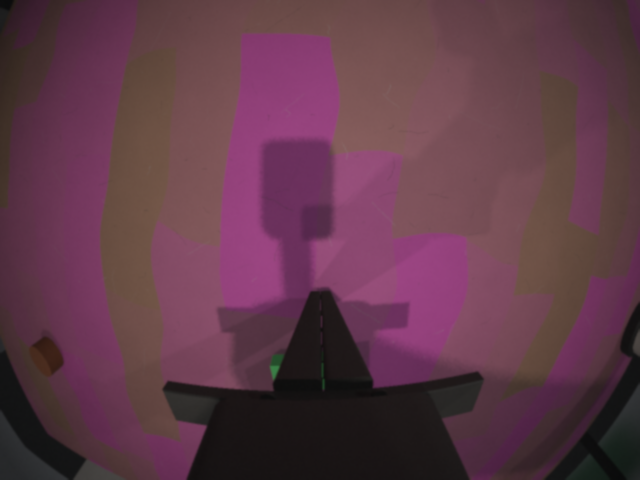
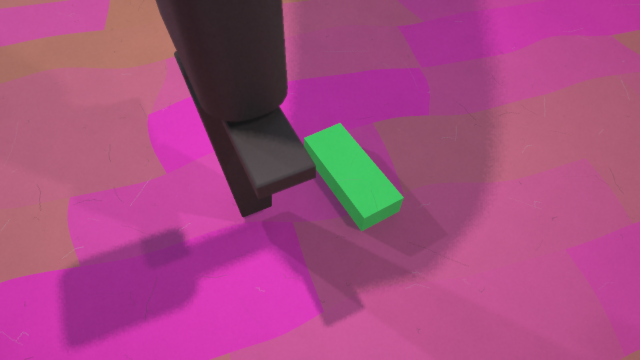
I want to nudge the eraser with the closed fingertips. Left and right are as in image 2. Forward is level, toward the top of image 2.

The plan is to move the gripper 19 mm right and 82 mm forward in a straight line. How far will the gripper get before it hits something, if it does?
All the way
